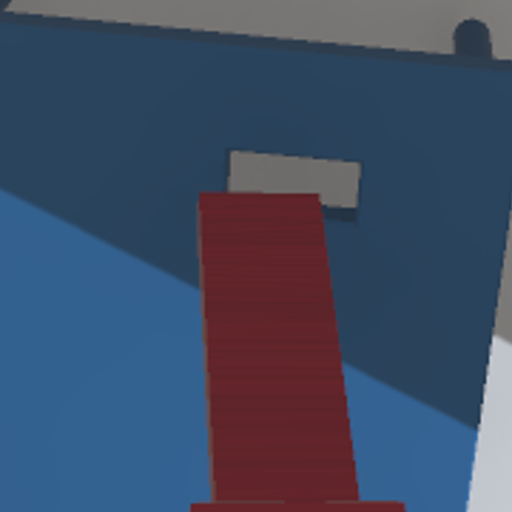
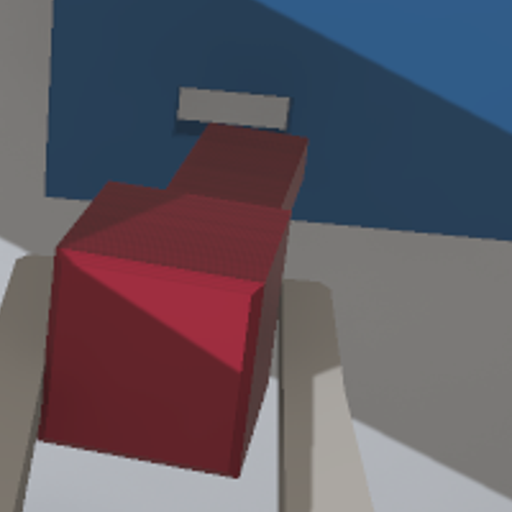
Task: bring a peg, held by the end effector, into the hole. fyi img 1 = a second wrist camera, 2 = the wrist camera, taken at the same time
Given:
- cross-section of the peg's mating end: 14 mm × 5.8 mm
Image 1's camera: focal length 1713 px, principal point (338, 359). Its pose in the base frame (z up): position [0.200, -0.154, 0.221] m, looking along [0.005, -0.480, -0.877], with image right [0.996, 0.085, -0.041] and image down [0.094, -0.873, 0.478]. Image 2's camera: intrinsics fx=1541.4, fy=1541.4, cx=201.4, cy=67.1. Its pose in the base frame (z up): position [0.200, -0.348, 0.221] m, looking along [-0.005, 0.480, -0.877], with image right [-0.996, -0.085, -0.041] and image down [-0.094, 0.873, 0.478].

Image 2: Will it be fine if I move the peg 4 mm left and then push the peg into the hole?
No. Tilt the peg's tail end 7.7° right and 15.9° to the far side, pivoting on its leading end. Then make that move, and slide it straight in.
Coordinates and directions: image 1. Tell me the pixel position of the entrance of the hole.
(292, 188)
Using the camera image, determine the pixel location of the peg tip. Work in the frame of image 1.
(257, 209)
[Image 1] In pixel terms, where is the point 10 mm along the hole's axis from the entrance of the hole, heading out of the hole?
(286, 221)
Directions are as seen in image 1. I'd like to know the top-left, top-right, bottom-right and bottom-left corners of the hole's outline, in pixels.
(228, 151), (360, 164), (354, 223), (224, 211)
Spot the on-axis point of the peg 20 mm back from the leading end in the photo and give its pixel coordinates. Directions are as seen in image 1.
(268, 326)
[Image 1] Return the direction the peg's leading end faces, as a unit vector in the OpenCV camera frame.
[-0.09, -0.70, 0.71]
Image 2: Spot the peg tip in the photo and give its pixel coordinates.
(257, 148)
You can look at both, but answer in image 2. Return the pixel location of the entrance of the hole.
(233, 117)
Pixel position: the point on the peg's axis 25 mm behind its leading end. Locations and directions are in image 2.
(230, 202)
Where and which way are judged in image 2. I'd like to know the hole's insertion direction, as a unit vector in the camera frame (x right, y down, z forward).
[0.04, -0.48, 0.88]
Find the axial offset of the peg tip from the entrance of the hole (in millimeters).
8
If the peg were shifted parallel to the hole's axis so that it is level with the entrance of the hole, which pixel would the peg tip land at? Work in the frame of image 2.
(257, 121)
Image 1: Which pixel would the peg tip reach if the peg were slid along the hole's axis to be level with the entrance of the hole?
(262, 183)
